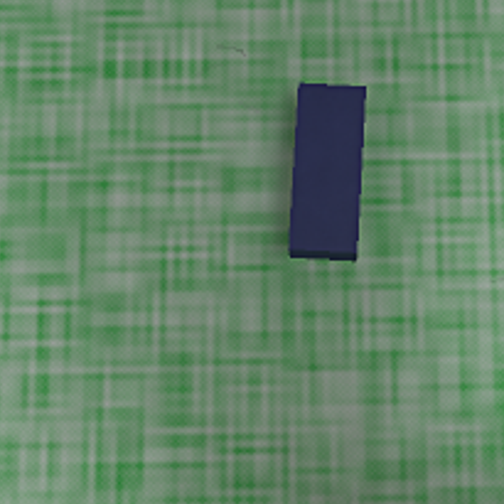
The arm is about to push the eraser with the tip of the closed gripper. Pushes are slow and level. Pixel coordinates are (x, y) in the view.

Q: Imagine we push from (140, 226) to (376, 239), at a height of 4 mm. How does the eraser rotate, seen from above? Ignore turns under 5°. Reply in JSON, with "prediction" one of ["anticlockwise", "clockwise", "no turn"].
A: {"prediction": "anticlockwise"}

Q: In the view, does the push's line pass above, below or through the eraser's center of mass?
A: Below it

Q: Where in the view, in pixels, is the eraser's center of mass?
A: (327, 172)

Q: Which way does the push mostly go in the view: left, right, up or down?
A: right
